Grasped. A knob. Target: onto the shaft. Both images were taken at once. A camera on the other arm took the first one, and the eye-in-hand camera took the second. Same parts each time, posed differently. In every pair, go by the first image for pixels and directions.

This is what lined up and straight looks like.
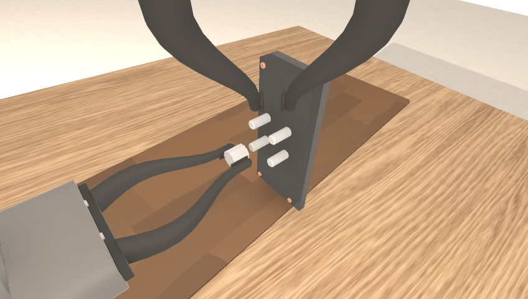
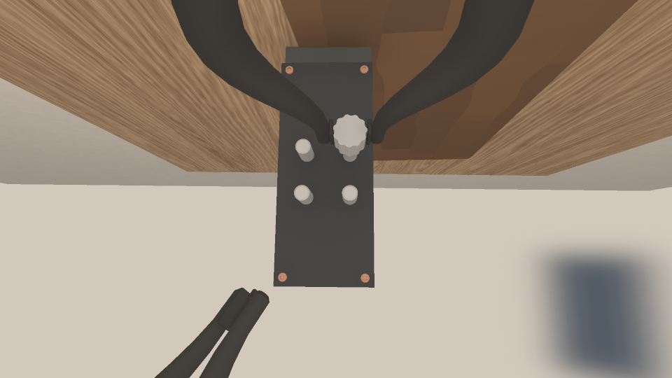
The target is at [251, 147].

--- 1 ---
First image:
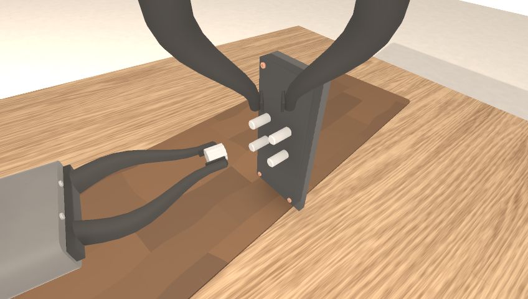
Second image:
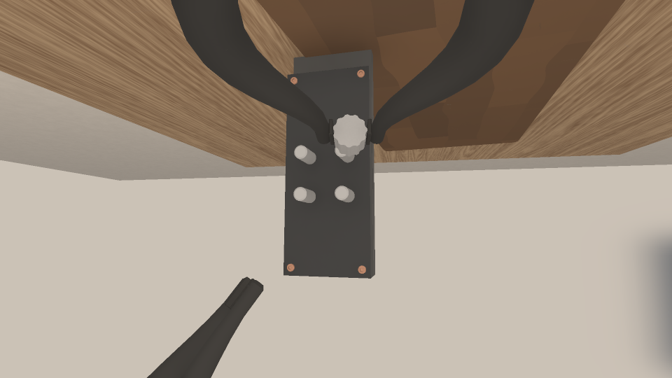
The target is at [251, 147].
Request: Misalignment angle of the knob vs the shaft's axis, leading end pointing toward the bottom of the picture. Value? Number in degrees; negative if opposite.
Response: 7

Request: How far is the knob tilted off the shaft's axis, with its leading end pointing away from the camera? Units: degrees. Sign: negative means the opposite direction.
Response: -10

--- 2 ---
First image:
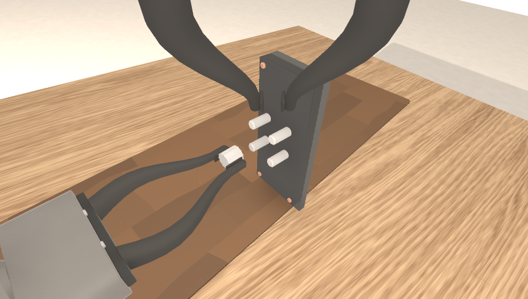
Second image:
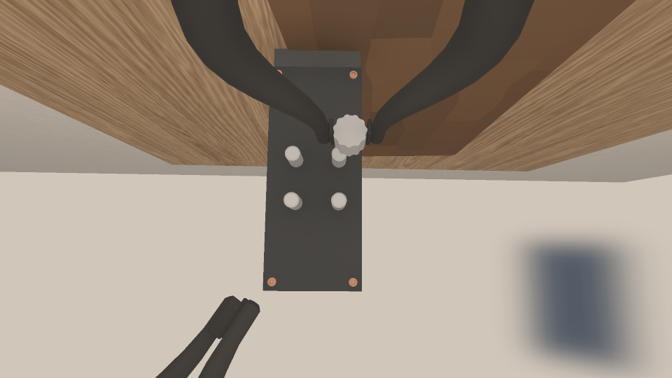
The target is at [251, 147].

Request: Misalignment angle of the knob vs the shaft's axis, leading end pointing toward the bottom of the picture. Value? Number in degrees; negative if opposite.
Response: -3

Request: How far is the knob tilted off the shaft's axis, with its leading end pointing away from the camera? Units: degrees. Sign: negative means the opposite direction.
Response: 0

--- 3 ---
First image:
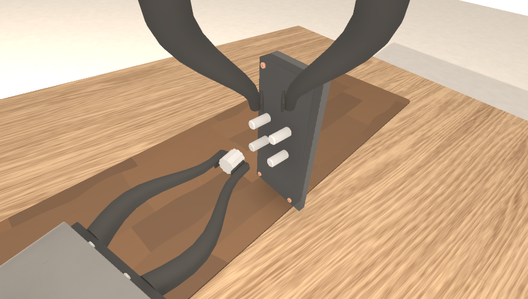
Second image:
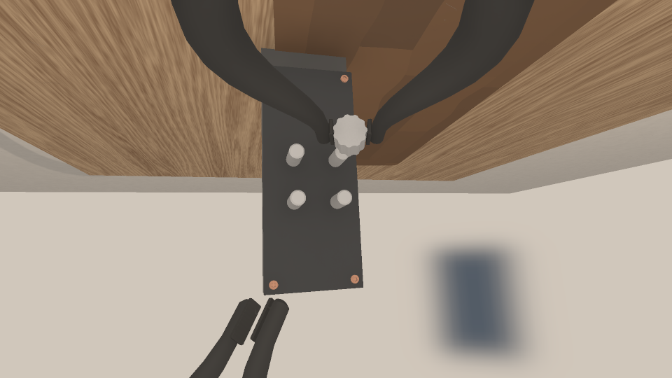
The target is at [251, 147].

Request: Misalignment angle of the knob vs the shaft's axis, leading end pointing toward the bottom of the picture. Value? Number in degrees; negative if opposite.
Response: -12

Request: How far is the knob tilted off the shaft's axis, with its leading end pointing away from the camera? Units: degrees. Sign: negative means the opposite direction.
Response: 11

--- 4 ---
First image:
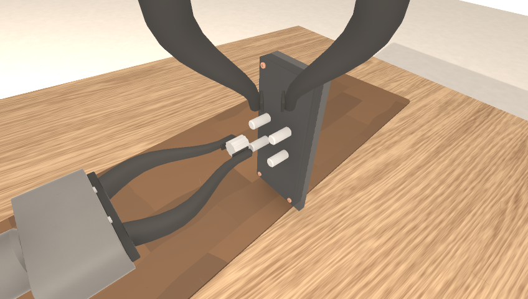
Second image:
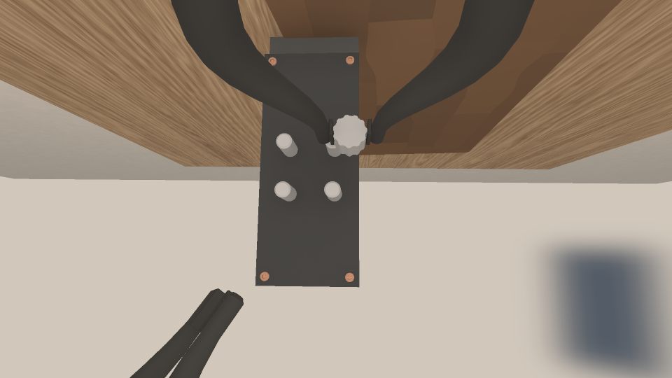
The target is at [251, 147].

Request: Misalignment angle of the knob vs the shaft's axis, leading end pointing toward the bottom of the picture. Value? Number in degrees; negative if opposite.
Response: 0

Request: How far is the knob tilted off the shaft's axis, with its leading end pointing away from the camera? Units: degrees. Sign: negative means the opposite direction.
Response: 0
